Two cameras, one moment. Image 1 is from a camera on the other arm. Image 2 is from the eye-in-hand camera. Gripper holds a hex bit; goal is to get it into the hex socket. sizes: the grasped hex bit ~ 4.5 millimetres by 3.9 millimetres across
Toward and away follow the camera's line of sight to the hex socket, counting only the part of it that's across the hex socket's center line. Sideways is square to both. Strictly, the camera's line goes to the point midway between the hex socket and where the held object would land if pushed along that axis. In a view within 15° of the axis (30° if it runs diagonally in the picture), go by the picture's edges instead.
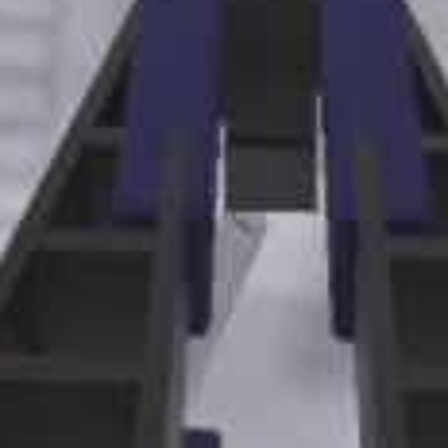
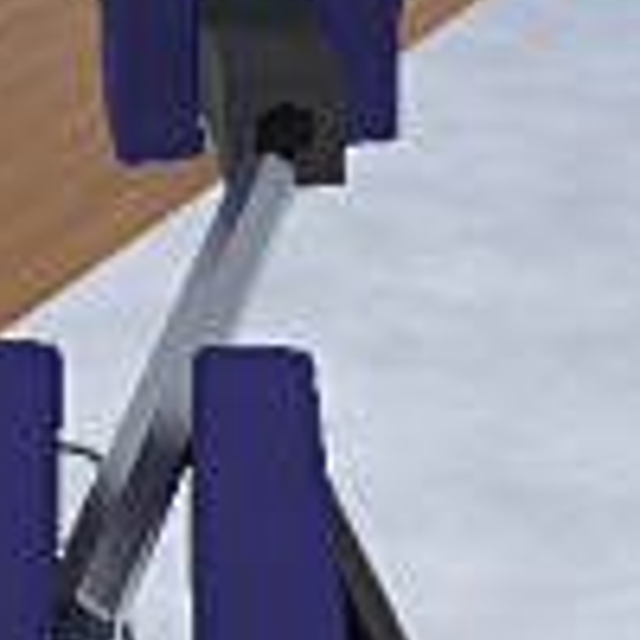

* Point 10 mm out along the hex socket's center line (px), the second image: (311, 197)

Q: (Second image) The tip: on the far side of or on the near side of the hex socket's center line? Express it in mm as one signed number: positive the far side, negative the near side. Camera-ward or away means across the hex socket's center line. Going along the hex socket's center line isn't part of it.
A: +0.6

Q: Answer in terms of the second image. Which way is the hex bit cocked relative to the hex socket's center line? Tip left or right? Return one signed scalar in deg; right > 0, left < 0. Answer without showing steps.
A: +20
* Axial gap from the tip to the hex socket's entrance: 4.5 mm
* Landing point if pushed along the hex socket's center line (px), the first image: (248, 169)

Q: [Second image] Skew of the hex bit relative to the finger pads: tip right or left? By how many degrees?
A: 14° right
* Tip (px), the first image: (248, 212)

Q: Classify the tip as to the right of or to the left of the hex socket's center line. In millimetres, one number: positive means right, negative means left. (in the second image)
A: -2.3
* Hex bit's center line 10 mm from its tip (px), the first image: (211, 297)
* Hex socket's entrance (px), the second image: (284, 131)
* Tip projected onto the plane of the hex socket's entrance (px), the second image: (256, 150)
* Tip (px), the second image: (267, 179)
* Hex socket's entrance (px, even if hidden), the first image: (270, 179)
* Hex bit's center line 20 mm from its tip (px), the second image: (203, 329)
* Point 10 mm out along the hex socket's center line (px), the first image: (270, 273)
